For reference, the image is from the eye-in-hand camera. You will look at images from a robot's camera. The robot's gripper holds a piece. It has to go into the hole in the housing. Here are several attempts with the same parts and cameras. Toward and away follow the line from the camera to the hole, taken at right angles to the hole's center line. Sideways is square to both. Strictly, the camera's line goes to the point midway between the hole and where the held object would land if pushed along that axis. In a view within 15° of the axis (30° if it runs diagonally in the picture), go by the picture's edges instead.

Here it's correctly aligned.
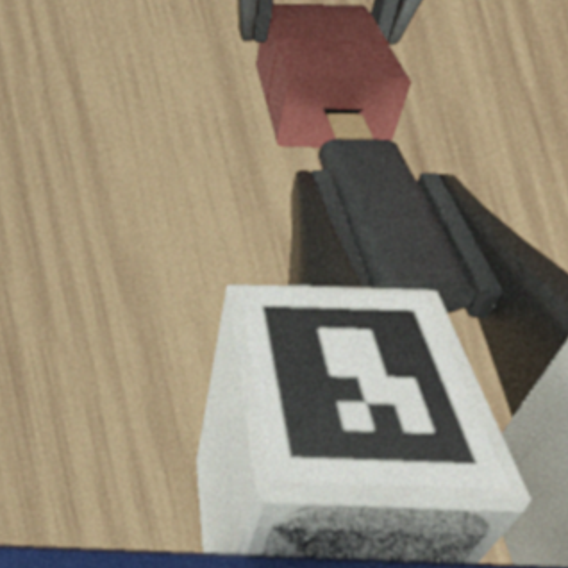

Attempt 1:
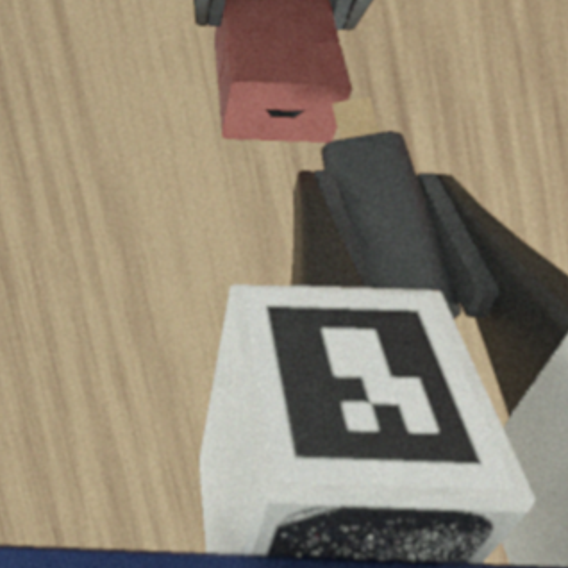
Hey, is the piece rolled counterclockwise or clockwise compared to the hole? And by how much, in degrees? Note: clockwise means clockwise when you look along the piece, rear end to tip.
counterclockwise, 20 deg
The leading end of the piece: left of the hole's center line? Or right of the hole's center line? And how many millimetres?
right, 9.6 mm
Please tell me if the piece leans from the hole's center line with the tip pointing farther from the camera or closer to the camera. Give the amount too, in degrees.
0 deg
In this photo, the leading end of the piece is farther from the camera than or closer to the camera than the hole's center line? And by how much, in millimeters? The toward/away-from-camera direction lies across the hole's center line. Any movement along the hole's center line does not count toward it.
closer, 1.2 mm
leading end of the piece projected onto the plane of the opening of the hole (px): [349, 95]

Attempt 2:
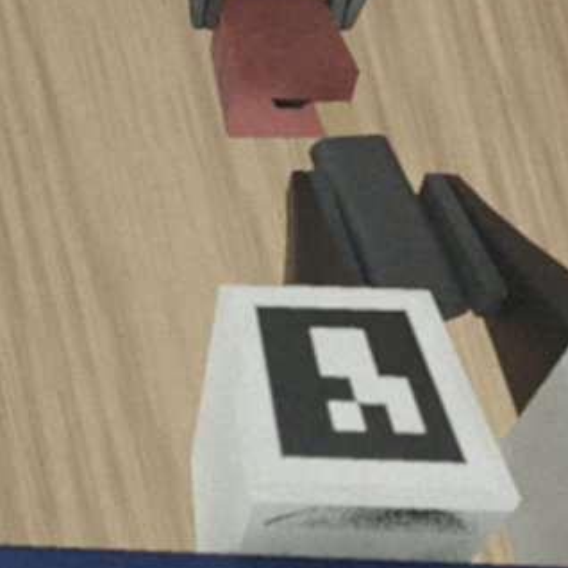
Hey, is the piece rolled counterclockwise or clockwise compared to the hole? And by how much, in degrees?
0 deg
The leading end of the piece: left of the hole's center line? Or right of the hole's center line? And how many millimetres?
right, 5.1 mm
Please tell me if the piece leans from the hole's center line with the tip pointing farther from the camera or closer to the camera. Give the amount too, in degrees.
closer, 9 deg
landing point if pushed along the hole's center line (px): [328, 103]

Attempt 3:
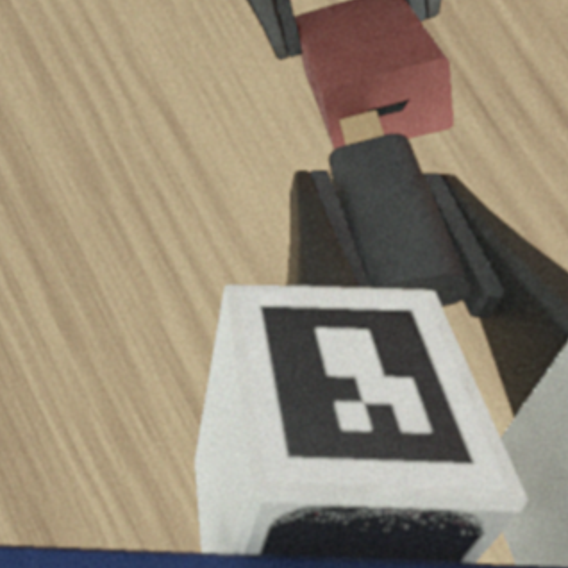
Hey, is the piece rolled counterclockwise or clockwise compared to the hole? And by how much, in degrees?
counterclockwise, 5 deg
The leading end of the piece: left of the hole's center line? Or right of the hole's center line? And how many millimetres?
left, 4.4 mm
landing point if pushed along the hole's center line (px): [357, 116]

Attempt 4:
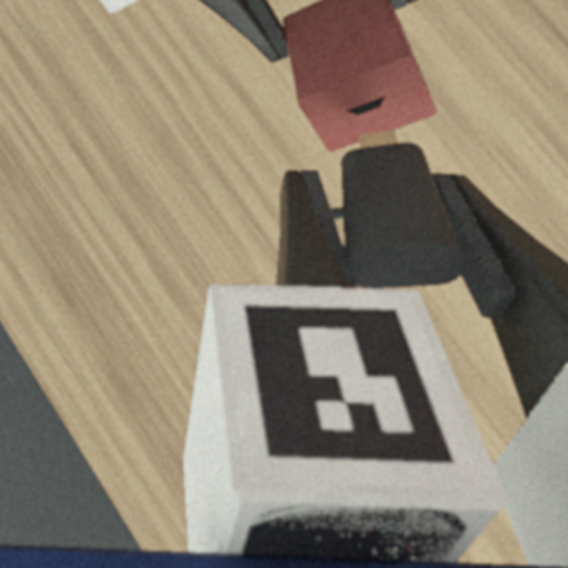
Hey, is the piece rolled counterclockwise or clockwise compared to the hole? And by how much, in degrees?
clockwise, 14 deg
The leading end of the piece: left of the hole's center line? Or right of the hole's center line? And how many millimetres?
right, 0.2 mm
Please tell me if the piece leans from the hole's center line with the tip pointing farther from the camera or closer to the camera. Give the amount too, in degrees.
farther, 21 deg
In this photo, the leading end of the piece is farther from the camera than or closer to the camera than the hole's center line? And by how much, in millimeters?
farther, 1.5 mm
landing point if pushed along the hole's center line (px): [370, 113]

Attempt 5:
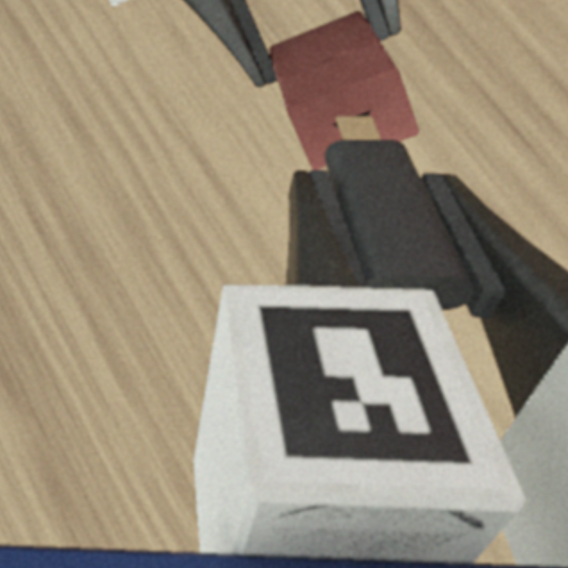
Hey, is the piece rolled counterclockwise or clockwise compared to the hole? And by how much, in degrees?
clockwise, 24 deg
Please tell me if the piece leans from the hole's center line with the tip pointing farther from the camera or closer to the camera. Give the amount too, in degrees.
closer, 3 deg
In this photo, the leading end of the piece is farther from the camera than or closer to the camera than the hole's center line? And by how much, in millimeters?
closer, 3.8 mm
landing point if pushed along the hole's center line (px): [345, 103]
